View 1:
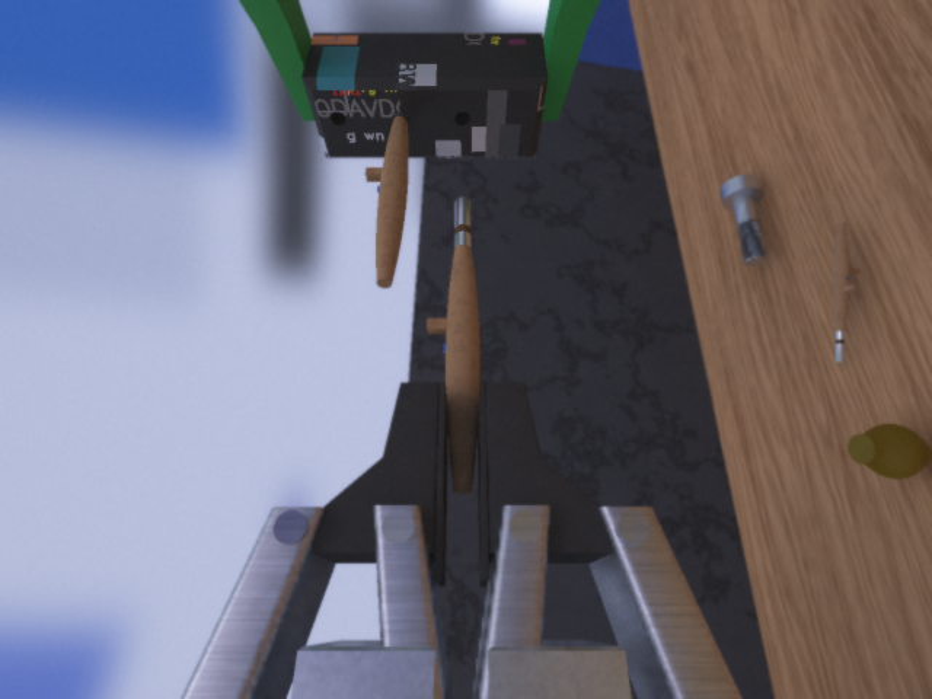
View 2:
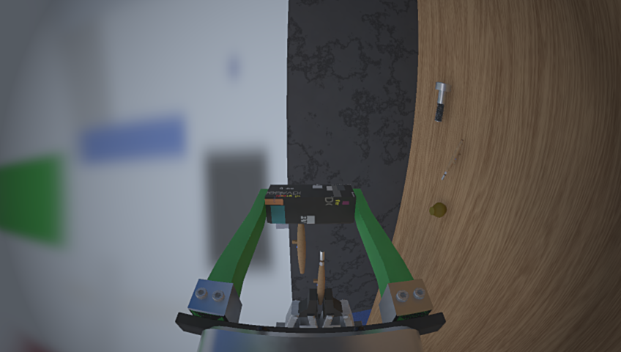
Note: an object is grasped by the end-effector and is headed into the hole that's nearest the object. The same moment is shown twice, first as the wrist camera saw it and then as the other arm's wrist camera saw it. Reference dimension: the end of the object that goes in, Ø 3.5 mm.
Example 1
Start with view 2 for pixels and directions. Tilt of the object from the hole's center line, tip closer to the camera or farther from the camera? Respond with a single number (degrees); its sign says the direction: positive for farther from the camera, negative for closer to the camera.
0
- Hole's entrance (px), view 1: (462, 118)
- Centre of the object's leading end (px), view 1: (462, 202)
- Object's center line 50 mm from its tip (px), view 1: (462, 401)
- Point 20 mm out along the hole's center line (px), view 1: (462, 172)
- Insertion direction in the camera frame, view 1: [0.00, -0.88, 0.48]
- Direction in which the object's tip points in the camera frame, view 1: [0.00, -0.88, 0.48]
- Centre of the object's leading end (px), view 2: (322, 251)
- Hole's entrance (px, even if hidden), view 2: (323, 218)
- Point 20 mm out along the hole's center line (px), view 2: (322, 241)
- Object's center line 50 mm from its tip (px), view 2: (320, 292)
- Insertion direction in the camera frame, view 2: [0.00, -0.95, -0.31]
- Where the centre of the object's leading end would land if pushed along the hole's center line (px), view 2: (323, 218)
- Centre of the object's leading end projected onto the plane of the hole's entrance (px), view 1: (463, 118)
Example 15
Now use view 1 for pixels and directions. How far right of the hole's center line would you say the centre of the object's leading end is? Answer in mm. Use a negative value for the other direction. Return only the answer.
+0.1
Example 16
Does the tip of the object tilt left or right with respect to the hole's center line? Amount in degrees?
0°
